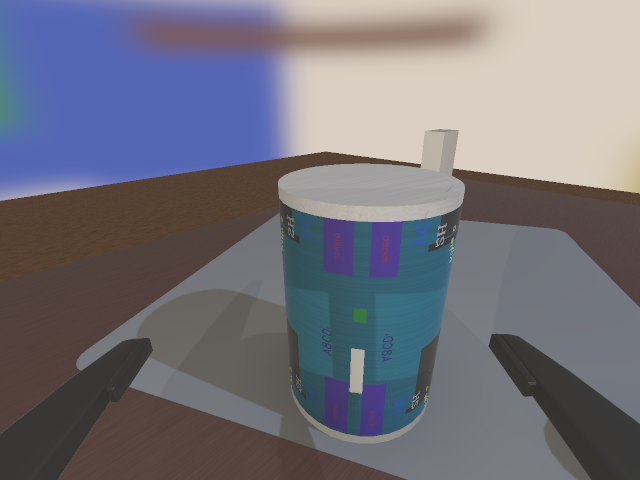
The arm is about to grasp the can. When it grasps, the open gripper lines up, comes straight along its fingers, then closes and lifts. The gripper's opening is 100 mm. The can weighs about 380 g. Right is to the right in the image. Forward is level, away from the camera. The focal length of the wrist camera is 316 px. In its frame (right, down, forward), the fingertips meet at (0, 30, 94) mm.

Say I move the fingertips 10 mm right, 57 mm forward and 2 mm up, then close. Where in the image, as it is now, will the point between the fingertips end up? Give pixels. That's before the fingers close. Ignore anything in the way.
(342, 250)

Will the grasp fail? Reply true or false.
false
